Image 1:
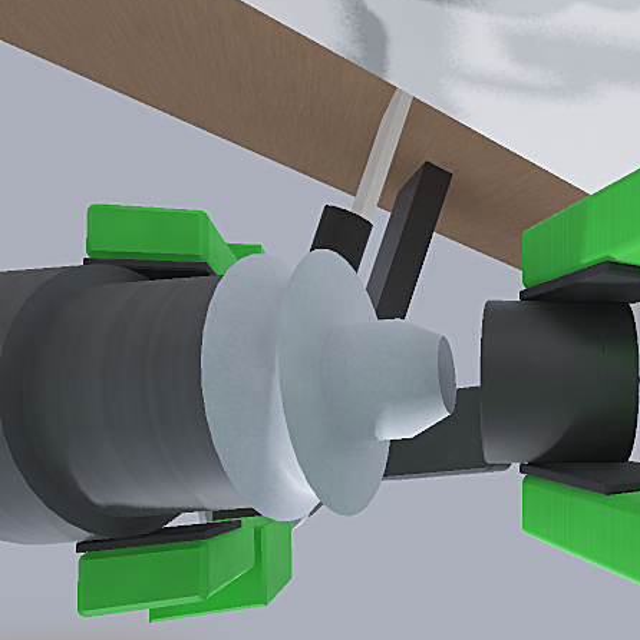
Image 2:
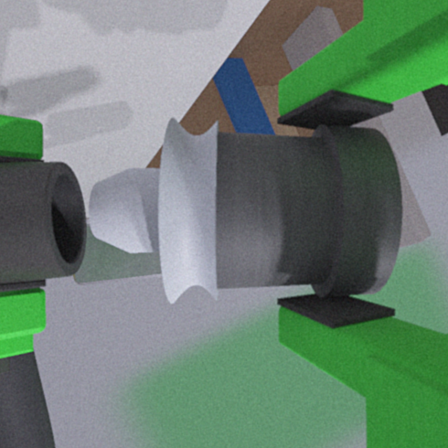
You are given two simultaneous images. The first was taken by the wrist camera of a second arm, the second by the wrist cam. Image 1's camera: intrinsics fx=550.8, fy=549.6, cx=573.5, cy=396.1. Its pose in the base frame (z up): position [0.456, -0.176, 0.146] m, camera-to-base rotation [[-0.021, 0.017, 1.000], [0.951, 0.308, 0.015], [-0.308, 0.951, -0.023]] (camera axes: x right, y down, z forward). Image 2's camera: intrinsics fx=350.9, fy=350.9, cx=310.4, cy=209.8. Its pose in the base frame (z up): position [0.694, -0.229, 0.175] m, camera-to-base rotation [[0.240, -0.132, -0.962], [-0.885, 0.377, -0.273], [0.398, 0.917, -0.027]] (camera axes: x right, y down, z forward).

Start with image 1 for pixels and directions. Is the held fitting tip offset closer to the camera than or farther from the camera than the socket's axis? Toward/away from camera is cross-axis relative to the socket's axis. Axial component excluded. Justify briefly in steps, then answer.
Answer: Leading end at [447, 375], socket at [487, 381]
Gap along the axis ≈ 8.8 mm
Pushed straight in, it lands at [488, 375]
Its miss has a component of 1.2 px farther from the camera
Scale that way ≈ 0.36 px/mm
Offset = 1.2 / 0.36 = 3.3 mm
=> farther

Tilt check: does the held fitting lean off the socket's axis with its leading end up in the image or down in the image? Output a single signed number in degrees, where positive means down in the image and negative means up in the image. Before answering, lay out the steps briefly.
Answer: Leading end at [447, 375]
50 mm back along its center line: [217, 393]
If it were straight, that would be at [206, 373]
The difference has a component of 20.7 px down in the image
At about 4.67 px/mm, that's 20.7 / 4.67 = 4.4 mm
Its rear end leans asin(4.4 / 50) = 5° that way, so its leading end points up in the image
=> -5

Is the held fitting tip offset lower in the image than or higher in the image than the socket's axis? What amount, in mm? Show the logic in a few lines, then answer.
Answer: Leading end at [447, 375], socket at [487, 381]
Gap along the axis ≈ 8.8 mm
Pushed straight in, it lands at [488, 375]
Its miss has a component of 6.6 px up in the image
Scale that way ≈ 4.62 px/mm
Offset = 6.6 / 4.62 = 1.4 mm
=> higher, 1.4 mm

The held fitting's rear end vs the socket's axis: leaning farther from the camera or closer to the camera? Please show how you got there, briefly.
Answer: Leading end at [447, 375]
50 mm back along its center line: [217, 393]
If it were straight, that would be at [206, 373]
The difference has a component of 8.9 px farther from the camera
At about 2.69 px/mm, that's 8.9 / 2.69 = 3.3 mm
Its rear end leans asin(3.3 / 50) = 4° that way, so its leading end points closer to the camera
=> farther
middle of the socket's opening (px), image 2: [69, 218]
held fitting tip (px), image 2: [99, 210]
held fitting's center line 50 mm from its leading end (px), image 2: [266, 210]
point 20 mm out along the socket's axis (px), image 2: [142, 213]
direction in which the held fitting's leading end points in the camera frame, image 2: [-0.97, 0.00, -0.23]
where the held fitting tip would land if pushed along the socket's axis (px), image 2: [65, 212]
